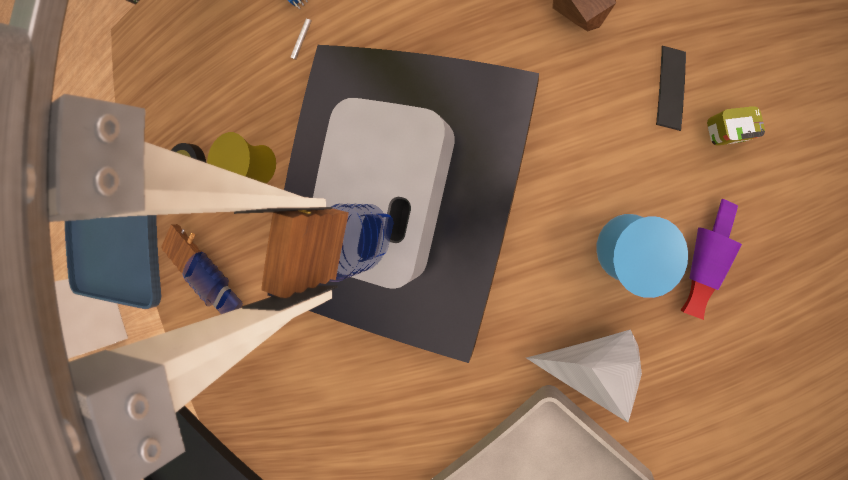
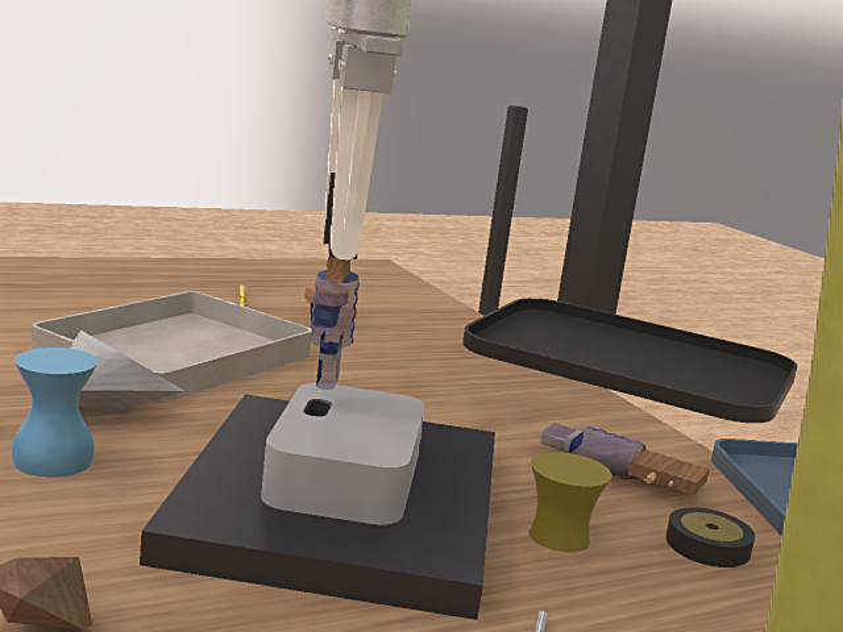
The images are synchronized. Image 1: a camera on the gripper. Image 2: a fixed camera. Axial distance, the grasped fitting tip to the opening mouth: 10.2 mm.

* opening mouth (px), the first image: [396, 220]
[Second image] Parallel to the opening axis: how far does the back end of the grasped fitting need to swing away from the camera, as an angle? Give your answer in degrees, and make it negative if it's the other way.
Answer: 0
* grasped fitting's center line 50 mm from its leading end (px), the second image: [337, 280]
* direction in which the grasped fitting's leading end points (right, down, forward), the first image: [0.25, -0.09, 0.96]
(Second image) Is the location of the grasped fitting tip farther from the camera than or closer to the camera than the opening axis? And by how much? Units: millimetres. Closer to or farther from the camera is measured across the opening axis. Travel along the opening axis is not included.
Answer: farther, 6.8 mm
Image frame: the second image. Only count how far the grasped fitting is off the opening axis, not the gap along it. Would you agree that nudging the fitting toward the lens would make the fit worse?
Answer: No
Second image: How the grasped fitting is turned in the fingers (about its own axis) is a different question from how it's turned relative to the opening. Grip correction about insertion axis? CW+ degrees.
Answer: -16°
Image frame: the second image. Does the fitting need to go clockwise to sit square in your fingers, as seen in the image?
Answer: No
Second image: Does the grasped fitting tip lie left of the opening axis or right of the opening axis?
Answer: right
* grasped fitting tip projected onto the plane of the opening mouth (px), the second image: [325, 403]
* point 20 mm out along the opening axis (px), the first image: [382, 221]
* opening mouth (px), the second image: [317, 407]
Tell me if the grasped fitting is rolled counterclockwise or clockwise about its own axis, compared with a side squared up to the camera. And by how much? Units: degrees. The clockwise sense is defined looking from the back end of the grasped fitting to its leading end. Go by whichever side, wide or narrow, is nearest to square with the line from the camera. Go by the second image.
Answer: clockwise, 8°
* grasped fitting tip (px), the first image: [382, 234]
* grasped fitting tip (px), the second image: [327, 382]
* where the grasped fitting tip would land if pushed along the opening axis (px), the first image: [389, 233]
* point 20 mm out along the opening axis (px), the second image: [322, 367]
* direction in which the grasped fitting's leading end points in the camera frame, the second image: [-0.12, 0.96, 0.27]
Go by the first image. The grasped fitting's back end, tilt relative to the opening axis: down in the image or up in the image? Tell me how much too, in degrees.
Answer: 0°
